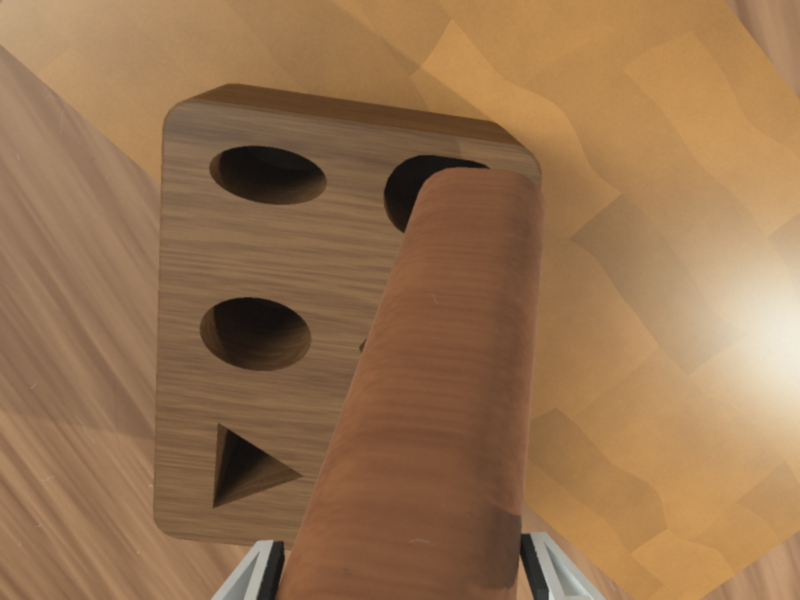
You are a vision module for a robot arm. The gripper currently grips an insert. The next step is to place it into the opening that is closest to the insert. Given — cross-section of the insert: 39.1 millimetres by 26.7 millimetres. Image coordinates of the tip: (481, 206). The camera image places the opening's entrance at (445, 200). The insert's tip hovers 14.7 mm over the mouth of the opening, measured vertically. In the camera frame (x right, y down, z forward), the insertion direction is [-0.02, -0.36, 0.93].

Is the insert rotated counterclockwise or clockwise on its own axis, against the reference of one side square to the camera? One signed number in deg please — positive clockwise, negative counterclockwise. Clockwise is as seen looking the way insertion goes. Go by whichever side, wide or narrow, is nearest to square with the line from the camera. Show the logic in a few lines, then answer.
Across its tip, its midline runs from (421, 203) to (542, 210)
Square to the camera, that would run from (421, 194) to (541, 218)
So it's rolled about 9° counterclockwise
Answer: -9
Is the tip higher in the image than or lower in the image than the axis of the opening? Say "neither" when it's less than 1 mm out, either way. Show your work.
Tip at (481, 206), opening at (445, 200)
Gap along the axis ≈ 14.7 mm
Pushed straight in, it lands at (475, 195)
Its miss has a component of 4.7 px up in the image
Scale that way ≈ 3.03 px/mm
Offset = 4.7 / 3.03 = 1.6 mm
Answer: higher
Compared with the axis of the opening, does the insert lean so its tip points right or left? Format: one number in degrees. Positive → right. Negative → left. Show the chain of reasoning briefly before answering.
Tip at (481, 206)
50 mm back along its center line: (459, 309)
If it were straight, that would be at (507, 257)
The difference has a component of 44.3 px left
At about 4.07 px/mm, that's 44.3 / 4.07 = 10.9 mm
Its tail end leans asin(10.9 / 50) = 13° that way, so its tip points right
Answer: 13
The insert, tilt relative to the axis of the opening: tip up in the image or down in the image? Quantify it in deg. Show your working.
Tip at (481, 206)
50 mm back along its center line: (459, 309)
If it were straight, that would be at (507, 257)
The difference has a component of 56.5 px down in the image
At about 3.84 px/mm, that's 56.5 / 3.84 = 14.7 mm
Its tail end leans asin(14.7 / 50) = 17° that way, so its tip points up in the image
Answer: up, 17°
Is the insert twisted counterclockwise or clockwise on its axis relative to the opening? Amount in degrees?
counterclockwise, 10°
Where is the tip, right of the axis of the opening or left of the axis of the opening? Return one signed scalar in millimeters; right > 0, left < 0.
9.7
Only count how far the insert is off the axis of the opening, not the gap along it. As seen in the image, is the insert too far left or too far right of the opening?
Too far right
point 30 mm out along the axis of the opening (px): (453, 225)
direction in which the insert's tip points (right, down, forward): [0.20, -0.61, 0.76]
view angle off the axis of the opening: 14°
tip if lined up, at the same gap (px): (449, 211)
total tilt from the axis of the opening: 21°
